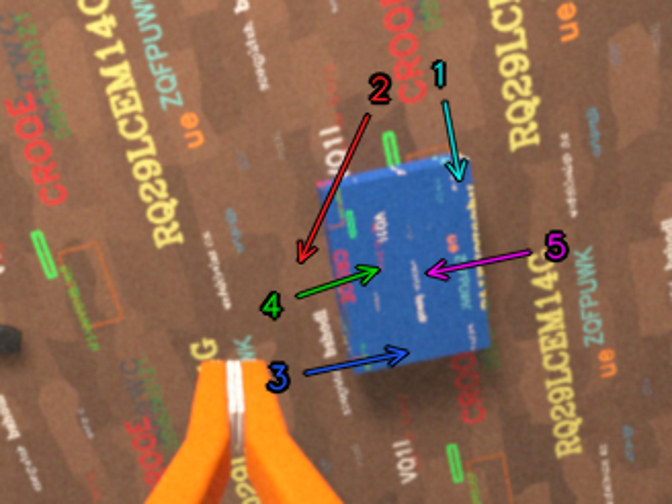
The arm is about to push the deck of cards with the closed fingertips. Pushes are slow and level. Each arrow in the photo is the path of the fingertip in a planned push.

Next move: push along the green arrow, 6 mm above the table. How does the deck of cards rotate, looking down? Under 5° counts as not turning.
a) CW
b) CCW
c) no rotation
c
